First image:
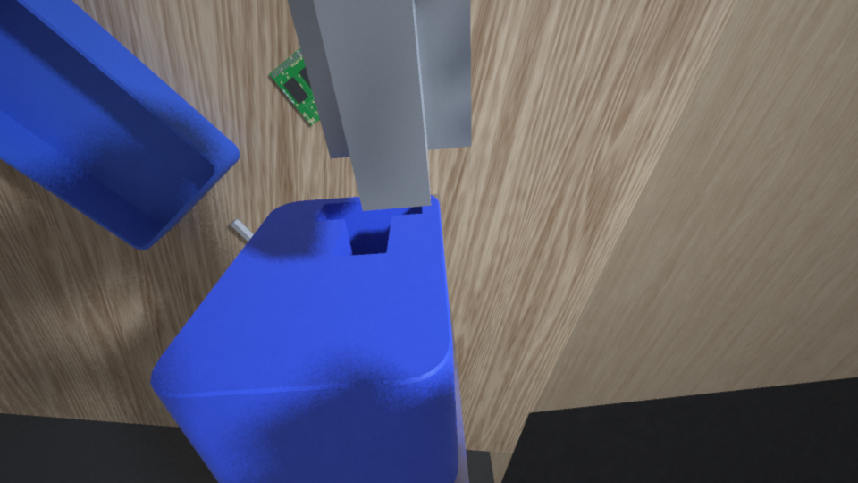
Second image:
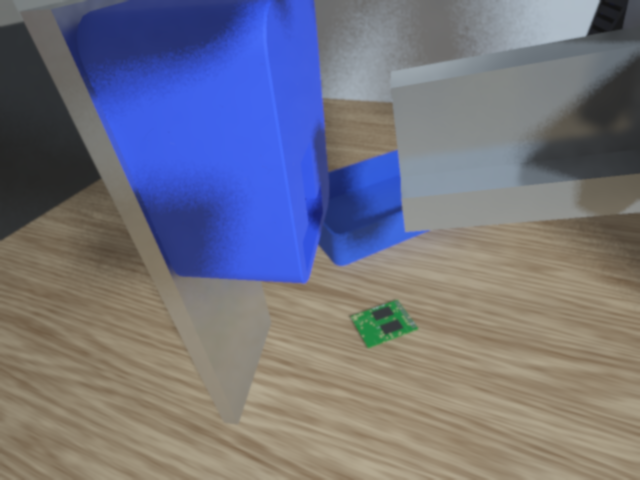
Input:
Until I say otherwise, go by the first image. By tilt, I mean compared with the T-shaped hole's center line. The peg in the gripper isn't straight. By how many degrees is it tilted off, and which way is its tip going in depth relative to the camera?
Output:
8°, tip away from the camera

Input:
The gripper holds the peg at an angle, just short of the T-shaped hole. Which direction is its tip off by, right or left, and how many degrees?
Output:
Right, 2 degrees

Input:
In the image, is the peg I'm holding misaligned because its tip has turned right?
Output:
Yes

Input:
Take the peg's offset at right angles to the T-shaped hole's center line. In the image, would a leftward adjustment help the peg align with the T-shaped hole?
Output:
Yes

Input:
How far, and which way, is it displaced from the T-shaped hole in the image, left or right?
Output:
13.0 mm right

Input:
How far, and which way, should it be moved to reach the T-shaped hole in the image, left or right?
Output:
13.0 mm left

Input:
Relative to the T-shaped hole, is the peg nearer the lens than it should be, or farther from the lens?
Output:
Nearer

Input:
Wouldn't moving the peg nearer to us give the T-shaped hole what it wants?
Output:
No

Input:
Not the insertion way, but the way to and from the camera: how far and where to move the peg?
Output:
36.0 mm farther from the camera
